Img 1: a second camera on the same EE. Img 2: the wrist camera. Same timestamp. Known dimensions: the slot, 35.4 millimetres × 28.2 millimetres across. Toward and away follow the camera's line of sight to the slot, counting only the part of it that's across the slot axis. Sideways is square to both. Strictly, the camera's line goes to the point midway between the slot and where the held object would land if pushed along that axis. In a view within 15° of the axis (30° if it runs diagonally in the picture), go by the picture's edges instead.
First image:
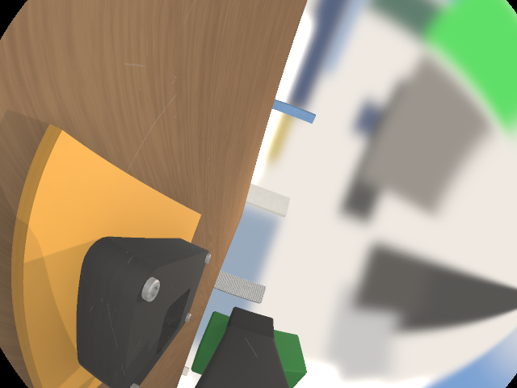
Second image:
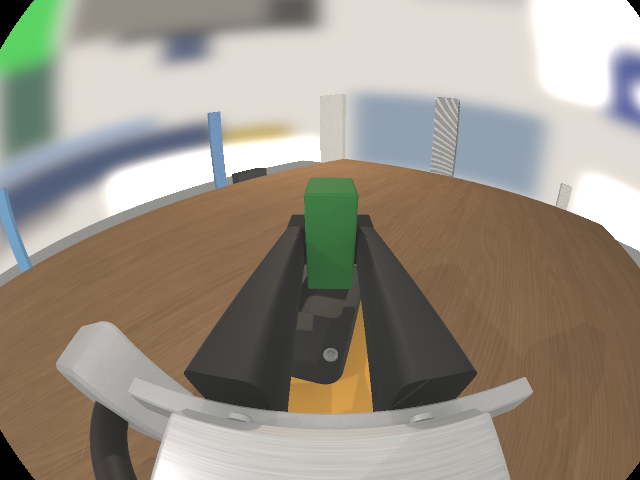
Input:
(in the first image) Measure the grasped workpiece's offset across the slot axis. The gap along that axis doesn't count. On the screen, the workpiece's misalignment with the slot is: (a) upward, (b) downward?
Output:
(b) downward
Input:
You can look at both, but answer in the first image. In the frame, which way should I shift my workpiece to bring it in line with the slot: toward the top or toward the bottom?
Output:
top
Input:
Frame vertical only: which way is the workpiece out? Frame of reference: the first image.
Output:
Toward the bottom
